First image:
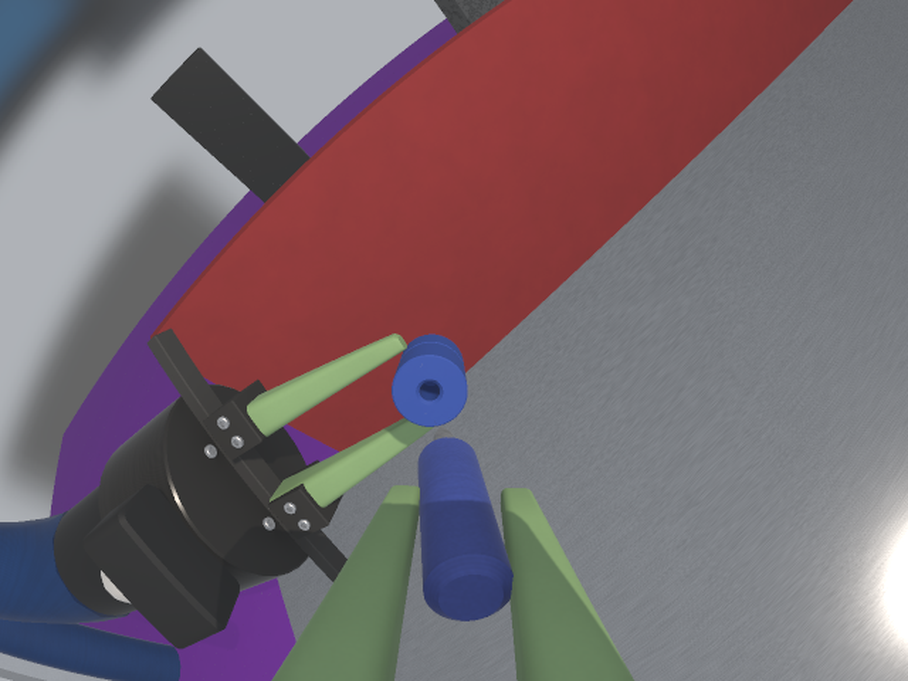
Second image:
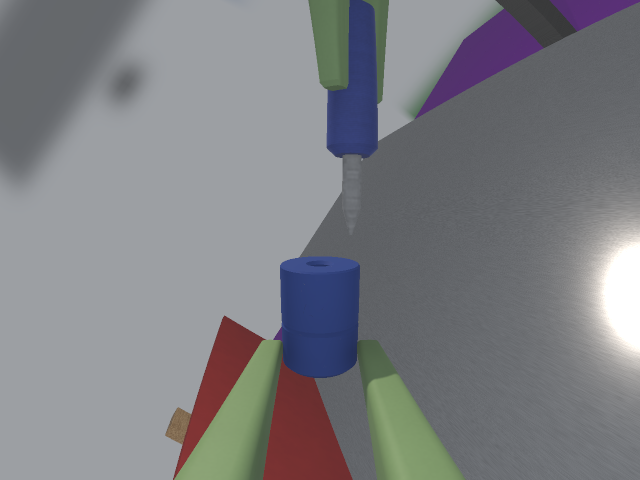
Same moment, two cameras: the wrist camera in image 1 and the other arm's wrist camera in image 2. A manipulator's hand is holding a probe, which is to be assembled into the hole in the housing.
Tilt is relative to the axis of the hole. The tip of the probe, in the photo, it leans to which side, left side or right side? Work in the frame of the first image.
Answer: left
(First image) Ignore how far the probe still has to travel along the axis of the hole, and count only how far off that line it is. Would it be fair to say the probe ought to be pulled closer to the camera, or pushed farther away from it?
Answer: pulled
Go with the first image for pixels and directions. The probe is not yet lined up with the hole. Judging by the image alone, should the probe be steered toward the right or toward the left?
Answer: Toward the left
